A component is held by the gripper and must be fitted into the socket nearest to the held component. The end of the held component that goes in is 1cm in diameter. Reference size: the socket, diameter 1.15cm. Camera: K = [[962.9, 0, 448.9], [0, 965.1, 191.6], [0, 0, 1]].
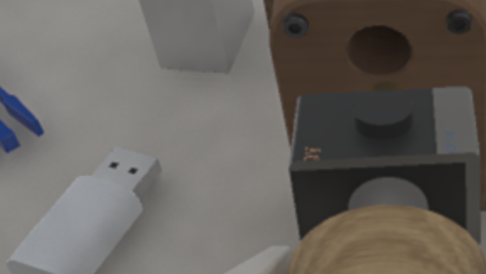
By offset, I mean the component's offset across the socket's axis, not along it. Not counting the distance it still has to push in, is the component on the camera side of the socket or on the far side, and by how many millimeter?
On the far side, 1.6 mm.
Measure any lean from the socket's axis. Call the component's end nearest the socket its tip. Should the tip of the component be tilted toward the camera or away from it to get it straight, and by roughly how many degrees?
Toward the camera, 10°
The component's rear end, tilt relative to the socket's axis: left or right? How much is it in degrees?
1° right
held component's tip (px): (387, 102)
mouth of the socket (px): (379, 52)
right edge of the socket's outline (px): (411, 54)
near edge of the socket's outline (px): (380, 27)
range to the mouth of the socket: 17.3 cm
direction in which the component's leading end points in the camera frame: [-0.05, -0.62, 0.78]
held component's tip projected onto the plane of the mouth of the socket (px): (389, 60)
